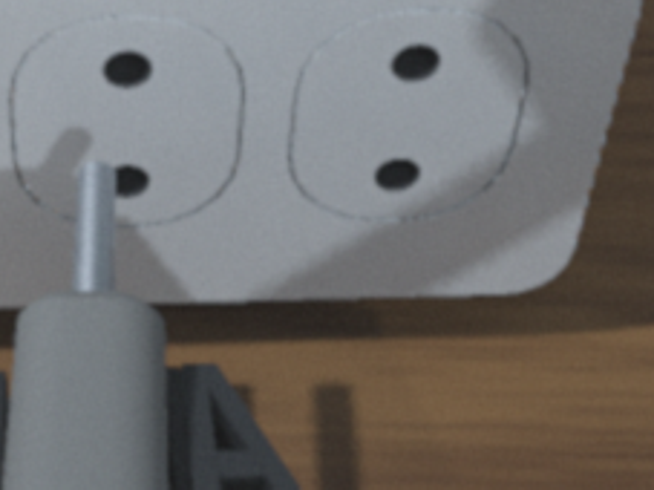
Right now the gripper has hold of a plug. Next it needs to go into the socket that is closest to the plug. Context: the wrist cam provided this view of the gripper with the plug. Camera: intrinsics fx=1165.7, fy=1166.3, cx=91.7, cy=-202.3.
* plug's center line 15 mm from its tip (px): (93, 337)
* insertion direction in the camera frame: [-0.02, -0.49, 0.87]
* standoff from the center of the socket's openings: 8.9 mm
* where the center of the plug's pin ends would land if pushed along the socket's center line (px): (95, 164)
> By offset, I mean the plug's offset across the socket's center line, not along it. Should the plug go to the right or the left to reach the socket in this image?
The right
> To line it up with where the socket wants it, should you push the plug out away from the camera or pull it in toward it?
Pull in
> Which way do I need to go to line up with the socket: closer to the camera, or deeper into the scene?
Closer to the camera.
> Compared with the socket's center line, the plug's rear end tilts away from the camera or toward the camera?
away
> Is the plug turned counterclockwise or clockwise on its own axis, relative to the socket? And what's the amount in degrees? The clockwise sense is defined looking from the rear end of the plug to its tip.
0.0 degrees
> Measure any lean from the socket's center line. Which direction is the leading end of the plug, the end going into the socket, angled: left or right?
right
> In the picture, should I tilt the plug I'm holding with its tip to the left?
Yes
